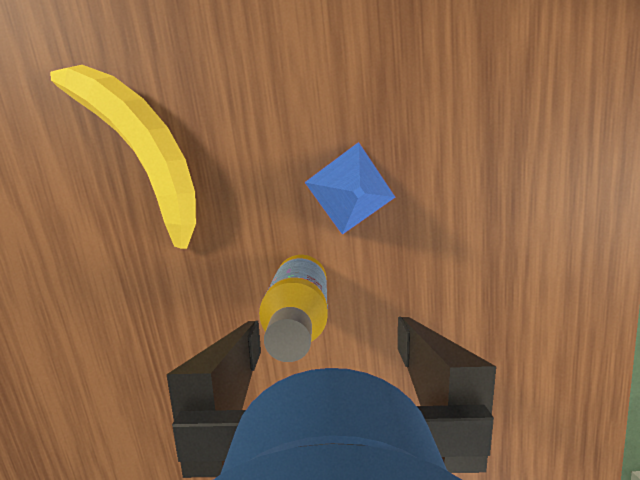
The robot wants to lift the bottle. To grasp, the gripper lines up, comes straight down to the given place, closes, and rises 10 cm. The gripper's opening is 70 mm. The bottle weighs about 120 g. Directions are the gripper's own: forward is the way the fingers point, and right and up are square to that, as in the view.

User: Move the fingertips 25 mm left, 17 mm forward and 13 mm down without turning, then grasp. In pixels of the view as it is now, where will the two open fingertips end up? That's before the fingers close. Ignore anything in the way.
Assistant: (225, 342) and (345, 339)

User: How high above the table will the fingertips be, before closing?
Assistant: 115 mm

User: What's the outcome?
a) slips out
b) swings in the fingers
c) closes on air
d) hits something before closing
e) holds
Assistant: c

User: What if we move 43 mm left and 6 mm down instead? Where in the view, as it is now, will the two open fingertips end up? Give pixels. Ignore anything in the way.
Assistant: (178, 349) and (313, 345)

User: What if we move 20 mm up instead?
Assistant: (256, 299) and (397, 295)

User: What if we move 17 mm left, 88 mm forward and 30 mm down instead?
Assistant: (265, 314) and (349, 312)

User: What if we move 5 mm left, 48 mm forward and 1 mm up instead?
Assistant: (267, 297) and (371, 294)
